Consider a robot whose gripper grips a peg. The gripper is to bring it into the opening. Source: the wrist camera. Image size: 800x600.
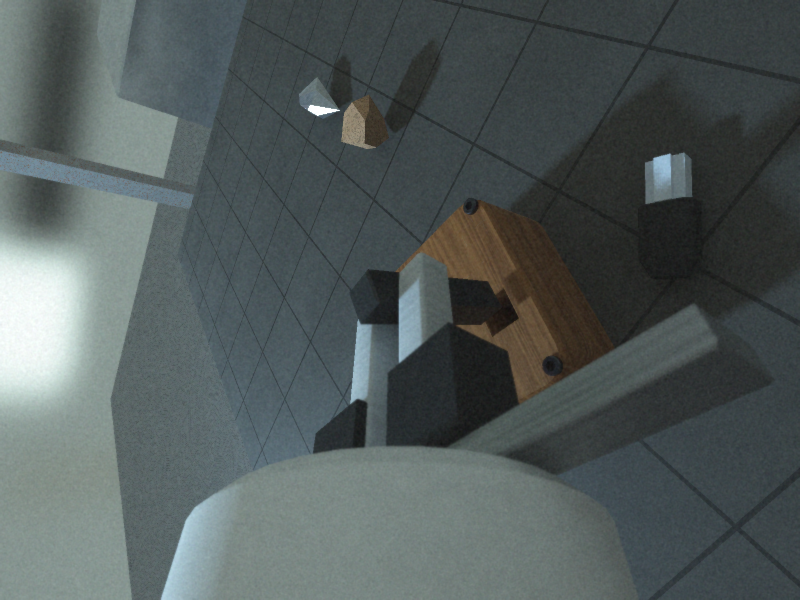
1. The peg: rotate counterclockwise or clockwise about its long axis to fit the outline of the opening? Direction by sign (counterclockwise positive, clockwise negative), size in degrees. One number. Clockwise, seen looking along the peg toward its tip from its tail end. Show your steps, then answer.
Across its tip, its midline runs from (479, 292) to (491, 314)
Matched to the opening, that would run from (480, 292) to (491, 315)
So it's rolled about 2° counterclockwise
Answer: -2

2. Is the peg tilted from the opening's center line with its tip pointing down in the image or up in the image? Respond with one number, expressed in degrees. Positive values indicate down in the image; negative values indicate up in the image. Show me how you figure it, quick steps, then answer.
Tip at (485, 303)
50 mm back along its center line: (362, 296)
If it were straight, that would be at (367, 288)
The difference has a component of 9.3 px down in the image
At about 3.78 px/mm, that's 9.3 / 3.78 = 2.5 mm
Its tail end leans asin(2.5 / 50) = 3° that way, so its tip points up in the image
Answer: -3

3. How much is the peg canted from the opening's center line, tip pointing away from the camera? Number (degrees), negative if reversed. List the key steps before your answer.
If it were straight, the peg would be seen about 38° from end-on
It's seen about 40° from end-on
Its tail end leans 40 - 38 = 2° away from the camera, so its tip points towards the camera
Answer: -2

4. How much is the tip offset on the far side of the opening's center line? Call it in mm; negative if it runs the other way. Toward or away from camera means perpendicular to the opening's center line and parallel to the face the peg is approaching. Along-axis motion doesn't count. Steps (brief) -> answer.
Tip at (485, 303), opening at (498, 312)
Gap along the axis ≈ 6.8 mm
Pushed straight in, it lands at (497, 304)
Its miss has a component of 1.0 px away from the camera
Scale that way ≈ 2.37 px/mm
Offset = 1.0 / 2.37 = 0.4 mm
Answer: 0.4

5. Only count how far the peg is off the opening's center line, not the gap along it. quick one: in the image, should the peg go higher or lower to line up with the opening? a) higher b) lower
b

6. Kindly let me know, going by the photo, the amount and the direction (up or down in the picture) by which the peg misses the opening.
Up, 2.5 mm

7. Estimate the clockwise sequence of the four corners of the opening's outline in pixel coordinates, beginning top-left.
(479, 306), (503, 288), (518, 318), (492, 336)

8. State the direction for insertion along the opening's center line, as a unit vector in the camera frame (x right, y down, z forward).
[0.75, 0.09, 0.66]

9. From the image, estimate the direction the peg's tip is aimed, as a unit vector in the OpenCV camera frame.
[0.78, 0.04, 0.63]

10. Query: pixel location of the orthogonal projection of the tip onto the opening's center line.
(485, 310)
